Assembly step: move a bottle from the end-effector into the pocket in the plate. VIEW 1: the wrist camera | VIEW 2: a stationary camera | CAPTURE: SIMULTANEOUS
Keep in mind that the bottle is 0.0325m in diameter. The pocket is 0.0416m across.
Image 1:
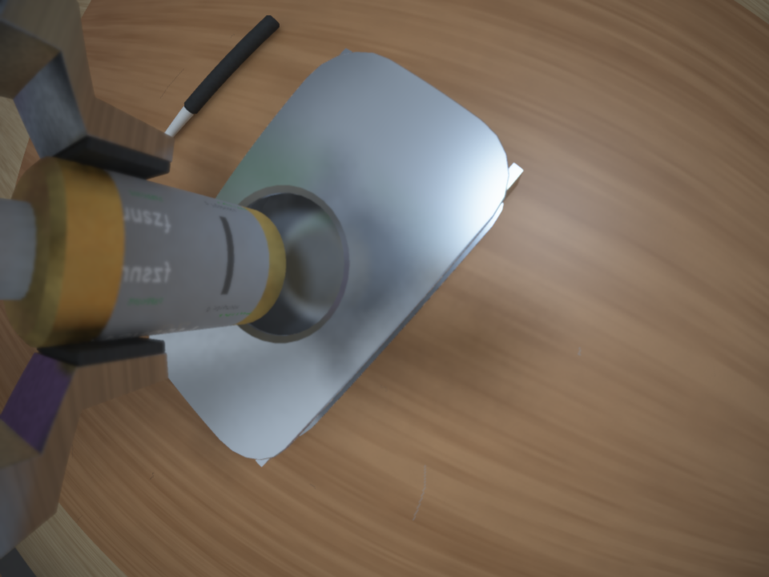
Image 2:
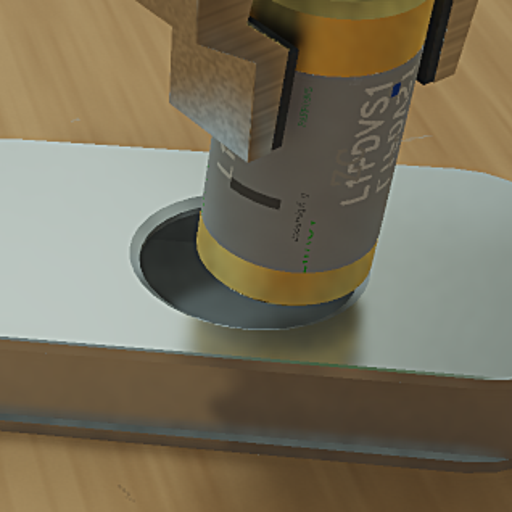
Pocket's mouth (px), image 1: (274, 263)
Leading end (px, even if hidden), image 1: (242, 266)
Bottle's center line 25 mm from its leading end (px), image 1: (177, 261)
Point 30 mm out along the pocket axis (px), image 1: (207, 260)
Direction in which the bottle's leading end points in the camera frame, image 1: [0.31, 0.00, 0.95]
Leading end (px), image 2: (282, 256)
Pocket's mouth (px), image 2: (248, 258)
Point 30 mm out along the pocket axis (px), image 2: (267, 123)
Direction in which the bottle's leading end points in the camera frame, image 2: [0.02, 0.72, 0.69]
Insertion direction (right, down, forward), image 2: [0.03, 0.77, 0.63]
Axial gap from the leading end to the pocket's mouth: 5 mm
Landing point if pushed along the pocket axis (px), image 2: (279, 277)
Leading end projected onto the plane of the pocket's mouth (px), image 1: (251, 266)
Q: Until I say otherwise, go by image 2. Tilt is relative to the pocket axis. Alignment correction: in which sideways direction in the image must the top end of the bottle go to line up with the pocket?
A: Left
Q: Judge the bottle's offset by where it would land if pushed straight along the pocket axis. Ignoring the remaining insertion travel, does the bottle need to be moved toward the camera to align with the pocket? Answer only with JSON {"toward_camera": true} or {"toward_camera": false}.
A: {"toward_camera": false}
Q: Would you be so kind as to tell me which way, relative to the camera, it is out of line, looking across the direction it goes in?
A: Toward the camera
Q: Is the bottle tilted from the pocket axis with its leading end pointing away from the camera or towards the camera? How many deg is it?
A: 4° away
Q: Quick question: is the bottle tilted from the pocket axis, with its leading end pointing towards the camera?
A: No
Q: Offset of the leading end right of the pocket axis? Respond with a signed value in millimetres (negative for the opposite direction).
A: 6
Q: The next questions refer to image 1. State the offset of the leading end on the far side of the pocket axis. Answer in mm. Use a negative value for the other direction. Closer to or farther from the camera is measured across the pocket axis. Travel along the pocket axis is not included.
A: 8
